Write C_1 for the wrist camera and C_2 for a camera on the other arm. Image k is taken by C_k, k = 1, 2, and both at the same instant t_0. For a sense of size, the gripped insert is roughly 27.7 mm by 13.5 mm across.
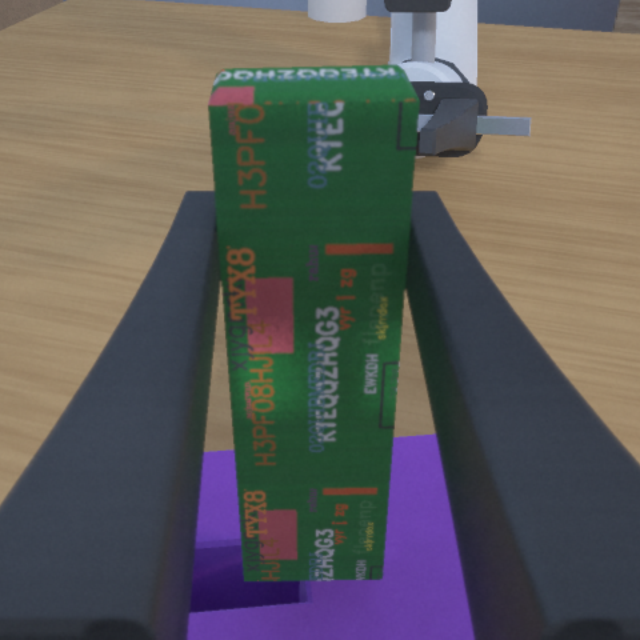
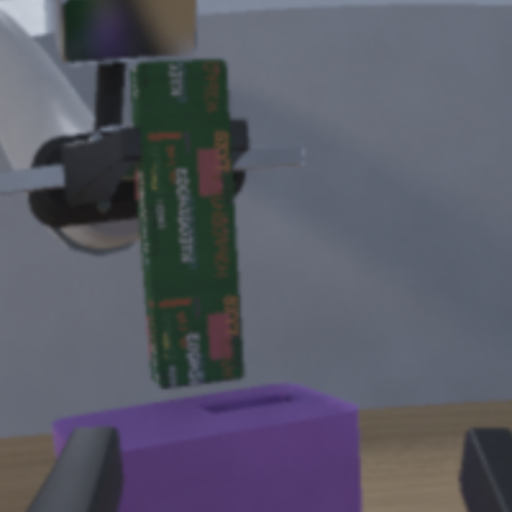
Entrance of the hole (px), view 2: (248, 402)
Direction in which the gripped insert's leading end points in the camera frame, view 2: [0.05, 0.94, 0.33]
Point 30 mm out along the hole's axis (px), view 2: (241, 311)
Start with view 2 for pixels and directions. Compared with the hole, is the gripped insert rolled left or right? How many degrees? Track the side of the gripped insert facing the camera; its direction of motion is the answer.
Left, 5°
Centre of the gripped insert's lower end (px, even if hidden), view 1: (312, 554)
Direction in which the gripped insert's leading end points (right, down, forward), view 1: [0.02, 0.87, 0.50]
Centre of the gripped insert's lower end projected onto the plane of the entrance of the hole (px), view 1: (311, 579)
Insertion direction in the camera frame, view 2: [0.08, 0.95, 0.30]
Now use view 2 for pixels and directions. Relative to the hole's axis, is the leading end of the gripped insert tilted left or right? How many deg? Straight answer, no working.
Left, 1°
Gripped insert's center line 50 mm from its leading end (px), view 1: (311, 369)
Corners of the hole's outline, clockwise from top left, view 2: (199, 404), (280, 392), (298, 399), (214, 412)
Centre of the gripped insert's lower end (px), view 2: (197, 381)
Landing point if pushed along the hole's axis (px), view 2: (200, 407)
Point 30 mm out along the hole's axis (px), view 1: (230, 481)
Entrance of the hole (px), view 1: (237, 572)
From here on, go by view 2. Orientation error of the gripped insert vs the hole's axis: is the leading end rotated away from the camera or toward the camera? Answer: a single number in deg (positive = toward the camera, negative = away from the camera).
-2
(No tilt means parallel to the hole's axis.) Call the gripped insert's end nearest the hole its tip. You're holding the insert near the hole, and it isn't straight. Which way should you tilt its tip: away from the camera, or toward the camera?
toward
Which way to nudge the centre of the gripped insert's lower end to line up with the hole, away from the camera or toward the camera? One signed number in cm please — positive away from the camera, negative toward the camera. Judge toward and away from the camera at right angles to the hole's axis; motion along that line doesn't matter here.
0.23
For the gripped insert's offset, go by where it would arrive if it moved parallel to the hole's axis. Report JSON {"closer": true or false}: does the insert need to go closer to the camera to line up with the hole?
{"closer": false}
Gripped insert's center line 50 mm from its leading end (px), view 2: (187, 225)
